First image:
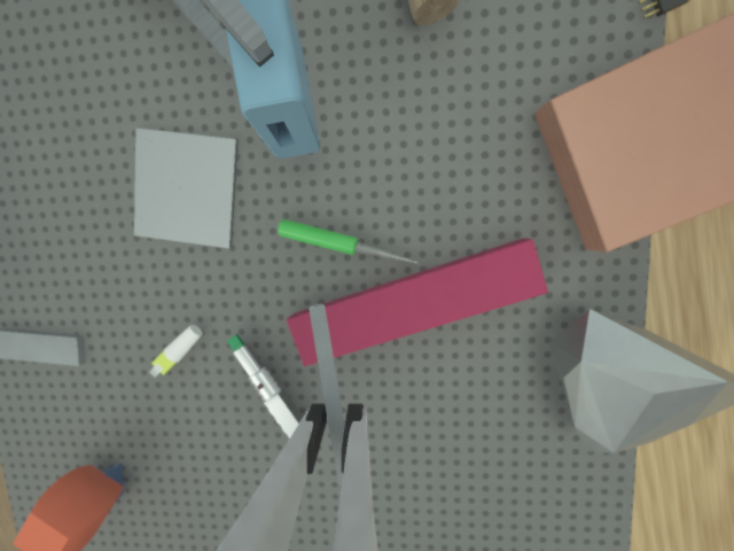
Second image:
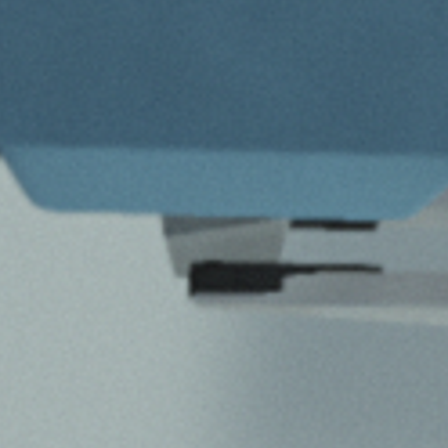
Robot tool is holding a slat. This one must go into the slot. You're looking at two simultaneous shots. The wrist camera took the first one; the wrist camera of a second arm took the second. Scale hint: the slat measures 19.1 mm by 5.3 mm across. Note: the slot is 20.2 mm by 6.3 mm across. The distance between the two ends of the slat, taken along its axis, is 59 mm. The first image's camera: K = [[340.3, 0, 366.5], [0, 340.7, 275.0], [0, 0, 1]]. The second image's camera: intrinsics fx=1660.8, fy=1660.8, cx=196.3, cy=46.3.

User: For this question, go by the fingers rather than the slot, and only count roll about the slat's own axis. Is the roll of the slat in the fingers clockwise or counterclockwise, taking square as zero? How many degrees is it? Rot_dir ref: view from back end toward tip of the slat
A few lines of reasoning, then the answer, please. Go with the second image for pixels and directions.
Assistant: Across its tip, its midline runs from x=161, y=220 to x=288, y=200
Square in the fingers, that would run from x=160, y=209 to x=289, y=211
So it's rolled about 10° clockwise
So: clockwise, 10°
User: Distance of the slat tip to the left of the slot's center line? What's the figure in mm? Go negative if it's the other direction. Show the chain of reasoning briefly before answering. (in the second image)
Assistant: Tip at x=224, y=210, slot at x=227, y=145
Gap along the axis ≈ 64.2 mm
Pushed straight in, it lands at x=243, y=136
Its miss has a component of 15.8 px right
Scale that way ≈ 9.01 px/mm
Offset = 15.8 / 9.01 = 1.8 mm
So: -1.8
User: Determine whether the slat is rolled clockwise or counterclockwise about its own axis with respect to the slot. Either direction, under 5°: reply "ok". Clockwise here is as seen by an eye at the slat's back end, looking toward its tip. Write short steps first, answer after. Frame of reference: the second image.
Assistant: Across its tip, its midline runs from x=161, y=220 to x=288, y=200
Matched to the slot, that would run from x=160, y=209 to x=289, y=211
So it's rolled about 10° clockwise
So: clockwise
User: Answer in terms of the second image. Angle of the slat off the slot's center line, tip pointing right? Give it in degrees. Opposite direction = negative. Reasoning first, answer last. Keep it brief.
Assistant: Tip at x=224, y=210
50 mm back along its center line: x=224, y=250
If it were straight, that would be at x=215, y=246
The difference has a component of 8.7 px right
At about 5.62 px/mm, that's 8.7 / 5.62 = 1.5 mm
Its back end leans asin(1.5 / 50) = 2° that way, so its tip points left
So: -2
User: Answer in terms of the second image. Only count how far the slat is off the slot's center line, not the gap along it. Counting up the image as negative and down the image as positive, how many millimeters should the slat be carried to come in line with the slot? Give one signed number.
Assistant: +1.0 mm
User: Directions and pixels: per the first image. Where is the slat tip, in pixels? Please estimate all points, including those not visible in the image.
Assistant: x=315, y=305
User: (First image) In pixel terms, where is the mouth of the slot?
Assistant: x=282, y=135
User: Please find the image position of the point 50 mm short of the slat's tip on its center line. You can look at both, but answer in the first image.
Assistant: x=339, y=442
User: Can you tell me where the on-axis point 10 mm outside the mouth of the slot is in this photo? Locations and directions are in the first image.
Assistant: x=287, y=161
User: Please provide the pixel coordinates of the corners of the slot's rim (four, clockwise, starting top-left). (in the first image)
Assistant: x=265, y=124, x=283, y=121, x=296, y=144, x=280, y=147
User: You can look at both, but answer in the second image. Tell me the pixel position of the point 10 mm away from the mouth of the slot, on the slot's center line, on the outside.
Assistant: x=224, y=159
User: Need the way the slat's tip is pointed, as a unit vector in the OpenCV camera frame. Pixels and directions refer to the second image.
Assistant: [-0.02, -0.24, -0.97]
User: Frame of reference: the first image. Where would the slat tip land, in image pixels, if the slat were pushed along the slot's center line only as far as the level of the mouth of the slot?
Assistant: x=283, y=132
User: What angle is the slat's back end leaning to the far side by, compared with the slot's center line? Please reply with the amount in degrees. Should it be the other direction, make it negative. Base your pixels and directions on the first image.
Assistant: -2
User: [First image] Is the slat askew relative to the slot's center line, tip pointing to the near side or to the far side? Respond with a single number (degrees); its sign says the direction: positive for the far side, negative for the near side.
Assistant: 2
